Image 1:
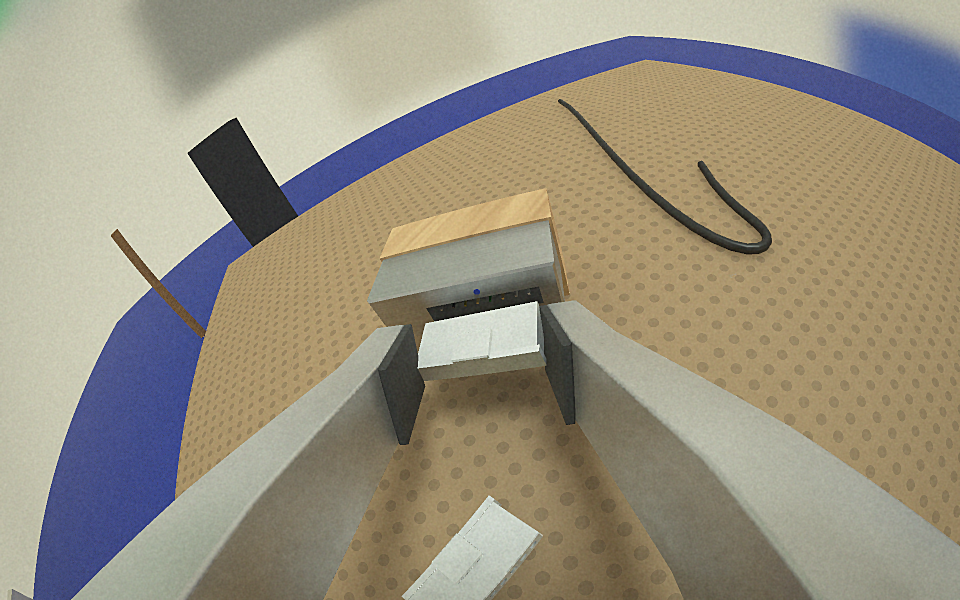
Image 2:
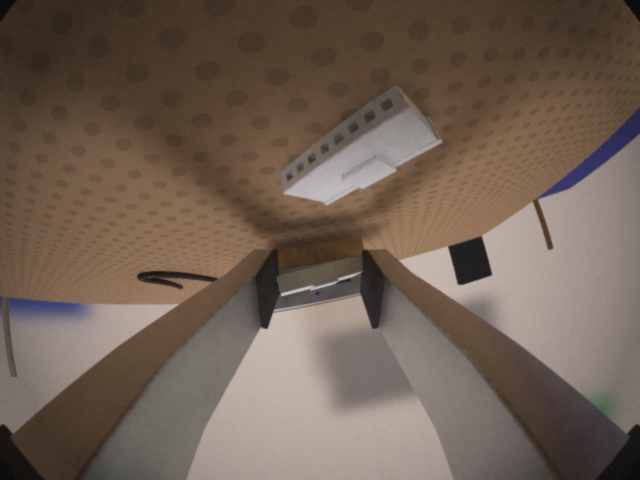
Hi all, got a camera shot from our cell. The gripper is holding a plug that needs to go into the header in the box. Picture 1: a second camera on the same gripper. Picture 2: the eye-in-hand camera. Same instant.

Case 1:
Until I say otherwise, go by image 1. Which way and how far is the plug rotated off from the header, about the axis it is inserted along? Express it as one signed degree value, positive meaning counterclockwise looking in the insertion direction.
+4.6°

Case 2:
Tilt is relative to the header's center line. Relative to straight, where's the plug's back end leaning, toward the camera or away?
It's leaning away from the camera.

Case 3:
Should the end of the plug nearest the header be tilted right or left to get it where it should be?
left

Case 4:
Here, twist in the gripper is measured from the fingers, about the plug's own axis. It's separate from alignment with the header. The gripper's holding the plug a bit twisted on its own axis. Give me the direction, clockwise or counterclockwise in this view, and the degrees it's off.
Counterclockwise, 16.6°
